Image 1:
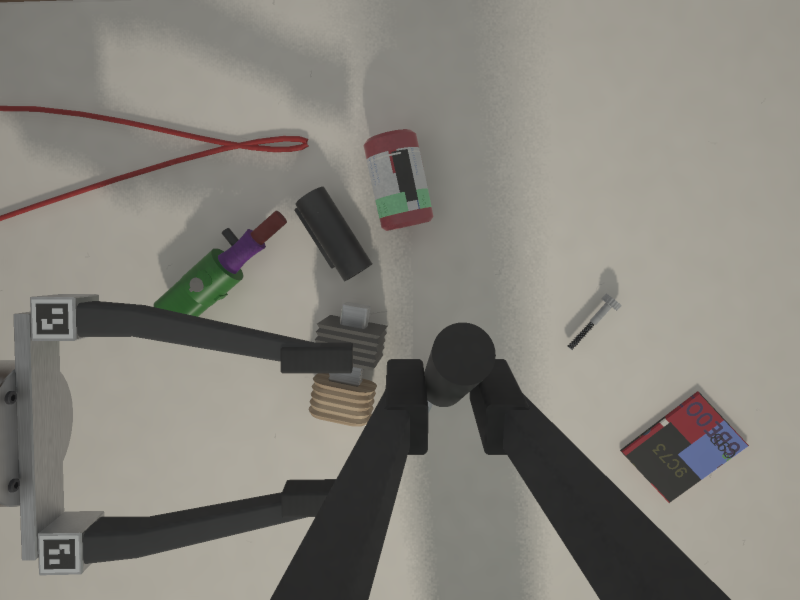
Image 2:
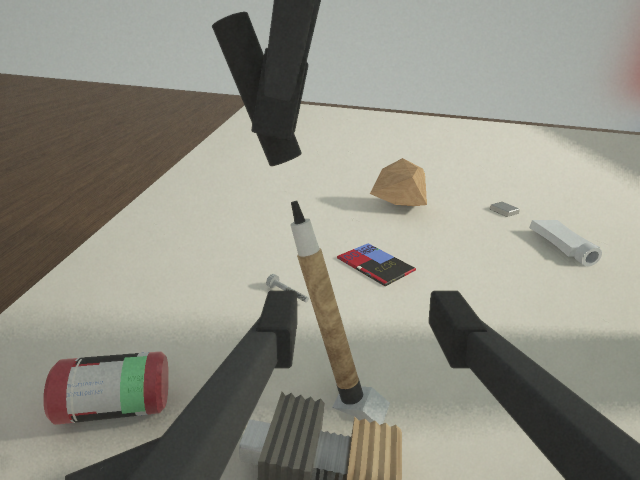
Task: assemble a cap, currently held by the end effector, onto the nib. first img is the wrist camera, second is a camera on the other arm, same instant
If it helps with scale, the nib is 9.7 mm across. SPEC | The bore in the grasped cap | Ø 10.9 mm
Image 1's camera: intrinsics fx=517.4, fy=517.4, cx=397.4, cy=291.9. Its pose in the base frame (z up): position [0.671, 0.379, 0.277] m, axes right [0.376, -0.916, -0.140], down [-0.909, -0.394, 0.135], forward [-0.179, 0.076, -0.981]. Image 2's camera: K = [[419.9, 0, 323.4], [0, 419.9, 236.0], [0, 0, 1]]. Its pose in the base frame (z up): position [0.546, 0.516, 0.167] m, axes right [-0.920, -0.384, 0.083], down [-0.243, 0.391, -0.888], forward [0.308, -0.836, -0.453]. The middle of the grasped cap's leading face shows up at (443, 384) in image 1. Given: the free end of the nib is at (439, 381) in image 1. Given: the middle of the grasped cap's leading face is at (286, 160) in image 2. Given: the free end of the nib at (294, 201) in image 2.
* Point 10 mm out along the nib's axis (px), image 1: (442, 380)
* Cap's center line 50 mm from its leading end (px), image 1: (461, 357)
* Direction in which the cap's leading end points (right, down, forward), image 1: [0.00, 0.30, 0.95]
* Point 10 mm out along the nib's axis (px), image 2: (287, 179)
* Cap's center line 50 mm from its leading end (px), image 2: (234, 32)
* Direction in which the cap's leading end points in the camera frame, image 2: [0.35, 0.89, 0.31]
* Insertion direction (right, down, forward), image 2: [0.26, 0.92, 0.31]
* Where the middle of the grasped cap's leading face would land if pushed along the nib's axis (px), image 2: (298, 201)
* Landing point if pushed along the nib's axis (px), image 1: (438, 386)
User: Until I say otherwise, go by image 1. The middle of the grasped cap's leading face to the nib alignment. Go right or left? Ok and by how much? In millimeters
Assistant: Right, 0.4 mm
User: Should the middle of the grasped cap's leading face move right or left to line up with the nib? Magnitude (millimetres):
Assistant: Right, 0.4 mm
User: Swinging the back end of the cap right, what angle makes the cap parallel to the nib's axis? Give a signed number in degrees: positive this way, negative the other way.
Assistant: 0.4
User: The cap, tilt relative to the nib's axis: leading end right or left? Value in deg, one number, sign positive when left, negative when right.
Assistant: -0.4
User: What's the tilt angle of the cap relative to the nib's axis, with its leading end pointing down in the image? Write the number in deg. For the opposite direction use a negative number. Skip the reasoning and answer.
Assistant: 5.5
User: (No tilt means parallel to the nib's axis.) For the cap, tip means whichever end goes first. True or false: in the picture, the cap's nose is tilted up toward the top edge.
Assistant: False
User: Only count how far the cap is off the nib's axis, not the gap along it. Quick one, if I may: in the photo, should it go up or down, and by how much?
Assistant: Up, 1.8 mm
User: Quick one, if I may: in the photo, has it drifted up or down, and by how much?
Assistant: Down, 1.8 mm
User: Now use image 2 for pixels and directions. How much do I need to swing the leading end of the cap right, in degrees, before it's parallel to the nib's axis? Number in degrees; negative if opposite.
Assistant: -5.5
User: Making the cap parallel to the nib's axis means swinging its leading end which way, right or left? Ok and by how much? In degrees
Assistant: Left, 5.5°
